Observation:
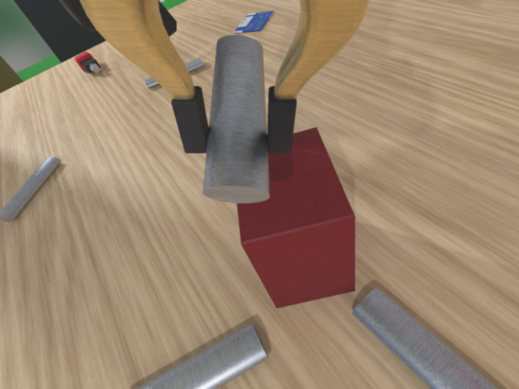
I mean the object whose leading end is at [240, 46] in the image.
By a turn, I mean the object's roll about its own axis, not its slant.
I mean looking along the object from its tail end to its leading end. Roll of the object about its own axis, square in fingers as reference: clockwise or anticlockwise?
Clockwise

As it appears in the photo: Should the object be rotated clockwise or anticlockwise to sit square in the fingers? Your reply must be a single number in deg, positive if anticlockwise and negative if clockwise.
9
